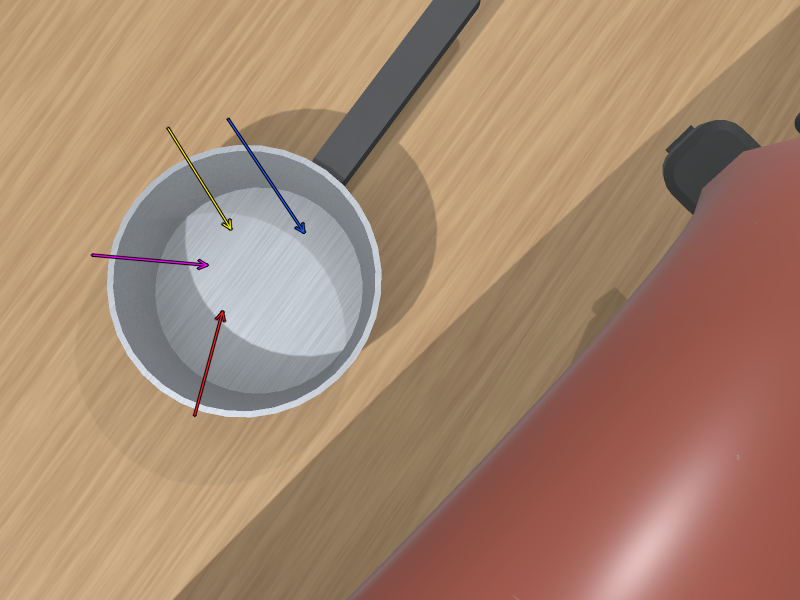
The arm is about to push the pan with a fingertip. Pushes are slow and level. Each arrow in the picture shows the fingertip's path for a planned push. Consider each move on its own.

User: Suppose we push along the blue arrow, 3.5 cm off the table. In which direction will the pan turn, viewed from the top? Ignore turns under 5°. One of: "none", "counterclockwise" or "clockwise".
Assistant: clockwise

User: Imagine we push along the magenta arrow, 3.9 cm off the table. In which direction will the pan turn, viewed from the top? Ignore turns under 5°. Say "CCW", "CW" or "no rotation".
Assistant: no rotation
